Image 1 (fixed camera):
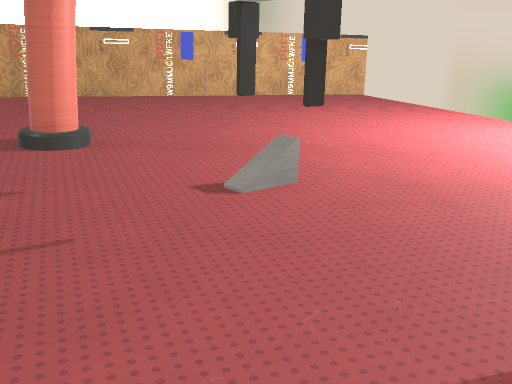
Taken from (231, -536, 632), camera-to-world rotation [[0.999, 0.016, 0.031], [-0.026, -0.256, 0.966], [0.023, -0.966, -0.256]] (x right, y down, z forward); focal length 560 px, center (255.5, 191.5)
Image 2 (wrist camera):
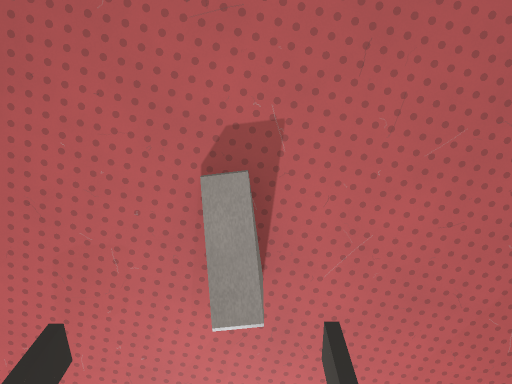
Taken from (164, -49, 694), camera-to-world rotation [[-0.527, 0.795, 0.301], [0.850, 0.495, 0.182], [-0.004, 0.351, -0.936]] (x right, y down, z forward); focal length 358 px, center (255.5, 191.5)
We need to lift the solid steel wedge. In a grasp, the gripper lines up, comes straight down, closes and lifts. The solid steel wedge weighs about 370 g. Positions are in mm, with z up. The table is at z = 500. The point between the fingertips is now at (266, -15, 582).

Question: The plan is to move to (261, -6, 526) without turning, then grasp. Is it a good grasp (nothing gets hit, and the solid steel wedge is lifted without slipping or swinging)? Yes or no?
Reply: Yes

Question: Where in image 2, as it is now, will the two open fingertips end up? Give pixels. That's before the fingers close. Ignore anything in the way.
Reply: (138, 264) and (322, 263)

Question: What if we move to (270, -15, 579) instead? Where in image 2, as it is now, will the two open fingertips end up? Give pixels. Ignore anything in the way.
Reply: (69, 341) and (315, 339)

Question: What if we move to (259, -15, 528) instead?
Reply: (124, 257) and (311, 255)
